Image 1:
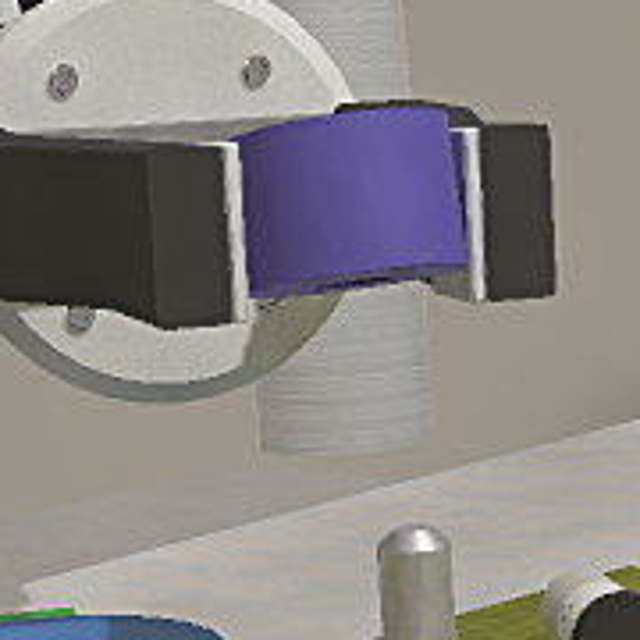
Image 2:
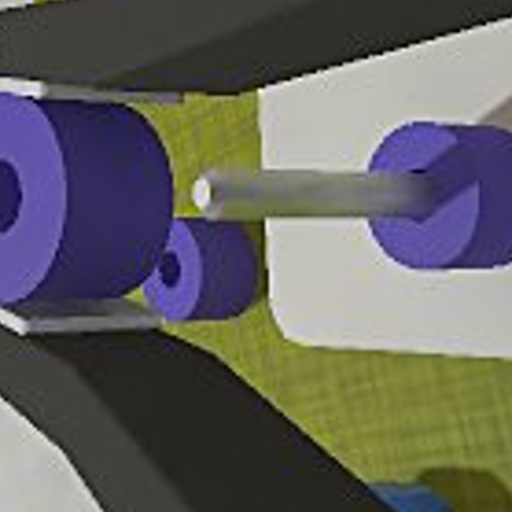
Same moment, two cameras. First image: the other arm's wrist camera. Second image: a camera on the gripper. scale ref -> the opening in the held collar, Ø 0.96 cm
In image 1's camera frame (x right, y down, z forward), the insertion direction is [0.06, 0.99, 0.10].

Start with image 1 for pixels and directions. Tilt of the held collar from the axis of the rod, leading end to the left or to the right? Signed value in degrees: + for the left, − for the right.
-4
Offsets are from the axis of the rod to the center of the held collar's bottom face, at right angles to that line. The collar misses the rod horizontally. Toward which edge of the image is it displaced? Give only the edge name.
left
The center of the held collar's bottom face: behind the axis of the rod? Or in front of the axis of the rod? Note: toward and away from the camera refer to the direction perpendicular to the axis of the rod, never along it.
behind
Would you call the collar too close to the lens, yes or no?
No
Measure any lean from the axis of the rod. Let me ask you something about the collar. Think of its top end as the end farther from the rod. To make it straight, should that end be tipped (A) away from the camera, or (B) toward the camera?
B
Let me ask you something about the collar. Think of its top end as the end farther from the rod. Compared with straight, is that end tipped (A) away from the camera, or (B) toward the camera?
A
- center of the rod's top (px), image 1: (412, 528)
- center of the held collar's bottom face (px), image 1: (355, 282)
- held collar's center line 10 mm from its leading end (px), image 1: (343, 199)
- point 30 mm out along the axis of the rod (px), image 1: (396, 264)
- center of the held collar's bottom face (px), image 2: (106, 199)
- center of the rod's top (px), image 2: (201, 193)
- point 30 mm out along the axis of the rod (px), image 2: (38, 191)
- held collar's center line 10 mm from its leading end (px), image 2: (49, 198)
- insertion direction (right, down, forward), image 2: [0.87, 0.04, 0.49]
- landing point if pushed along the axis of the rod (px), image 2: (260, 200)
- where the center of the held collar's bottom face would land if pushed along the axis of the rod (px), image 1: (369, 508)
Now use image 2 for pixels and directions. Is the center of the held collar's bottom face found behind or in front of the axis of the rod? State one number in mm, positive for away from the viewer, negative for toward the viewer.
-14.4
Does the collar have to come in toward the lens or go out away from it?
out
